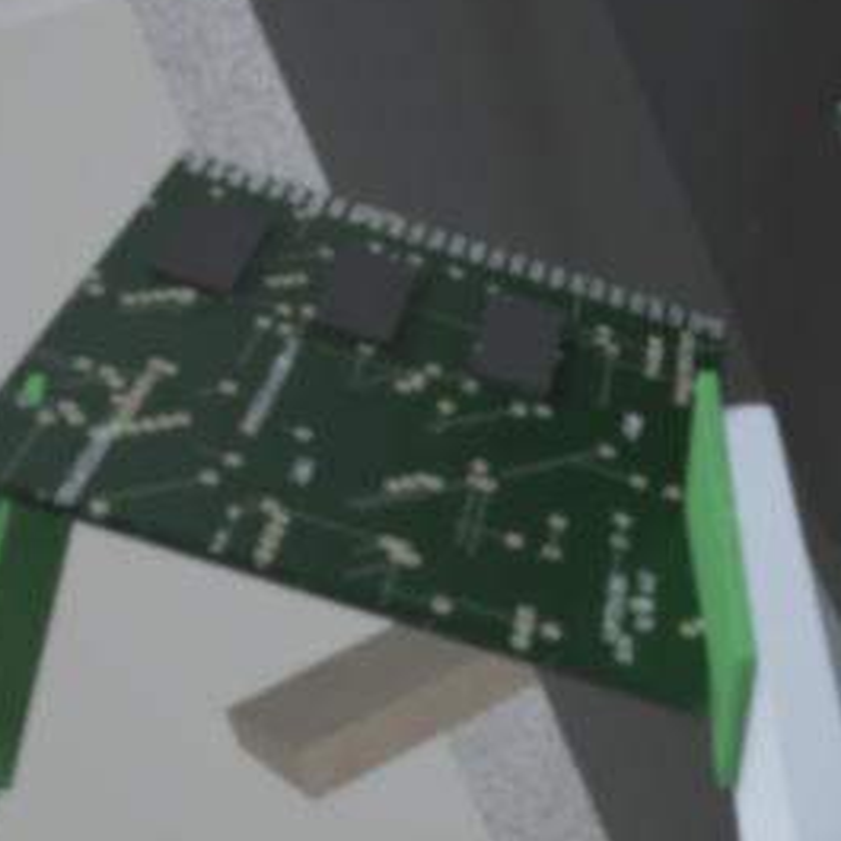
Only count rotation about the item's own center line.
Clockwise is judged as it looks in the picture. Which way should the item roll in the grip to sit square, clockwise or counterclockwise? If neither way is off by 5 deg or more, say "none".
Counterclockwise
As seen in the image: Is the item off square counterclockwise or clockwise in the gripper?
Clockwise
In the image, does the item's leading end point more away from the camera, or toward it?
Away
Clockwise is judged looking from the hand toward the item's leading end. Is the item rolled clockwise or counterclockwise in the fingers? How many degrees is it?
16 deg clockwise
